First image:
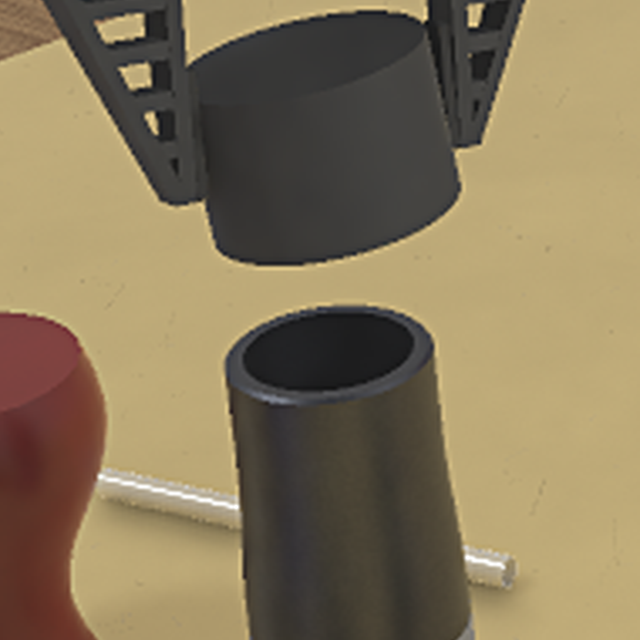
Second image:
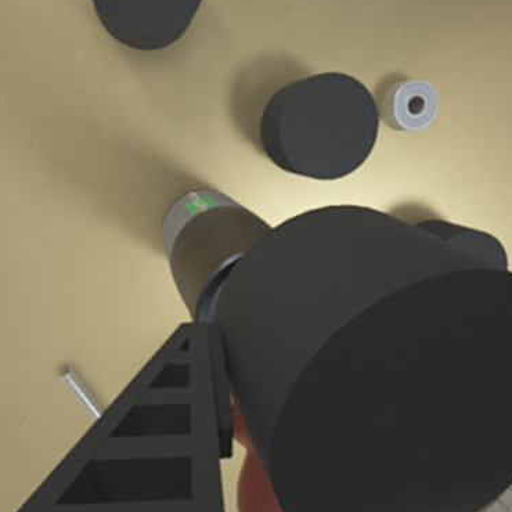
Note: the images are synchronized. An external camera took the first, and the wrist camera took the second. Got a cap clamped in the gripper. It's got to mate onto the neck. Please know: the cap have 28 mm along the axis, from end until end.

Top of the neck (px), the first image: [328, 350]
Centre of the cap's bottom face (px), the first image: [337, 213]
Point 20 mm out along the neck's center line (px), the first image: [315, 246]
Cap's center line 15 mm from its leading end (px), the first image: [317, 130]
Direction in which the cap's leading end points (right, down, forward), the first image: [0.22, 0.94, 0.25]
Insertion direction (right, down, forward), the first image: [0.10, 0.94, 0.32]
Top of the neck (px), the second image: [267, 317]
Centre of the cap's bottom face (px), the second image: [325, 317]
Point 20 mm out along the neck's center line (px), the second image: [294, 353]
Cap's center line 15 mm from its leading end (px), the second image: [371, 364]
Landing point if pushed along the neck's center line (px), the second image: [274, 268]
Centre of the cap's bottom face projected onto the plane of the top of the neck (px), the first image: [356, 379]
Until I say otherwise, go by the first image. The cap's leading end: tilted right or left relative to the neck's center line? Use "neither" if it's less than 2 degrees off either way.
Right
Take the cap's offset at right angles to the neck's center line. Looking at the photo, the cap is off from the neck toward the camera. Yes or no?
Yes
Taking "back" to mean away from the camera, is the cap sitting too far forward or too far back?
too far forward
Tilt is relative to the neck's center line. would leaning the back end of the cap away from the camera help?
no
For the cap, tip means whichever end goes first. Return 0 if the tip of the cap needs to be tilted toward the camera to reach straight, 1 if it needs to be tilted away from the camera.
1
